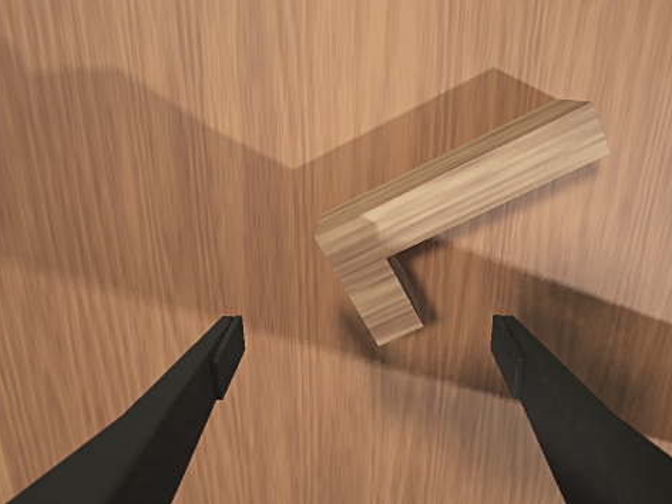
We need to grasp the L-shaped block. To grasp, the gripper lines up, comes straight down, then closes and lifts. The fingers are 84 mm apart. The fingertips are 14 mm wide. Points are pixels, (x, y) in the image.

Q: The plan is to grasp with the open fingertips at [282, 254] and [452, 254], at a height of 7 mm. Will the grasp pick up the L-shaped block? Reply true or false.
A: true
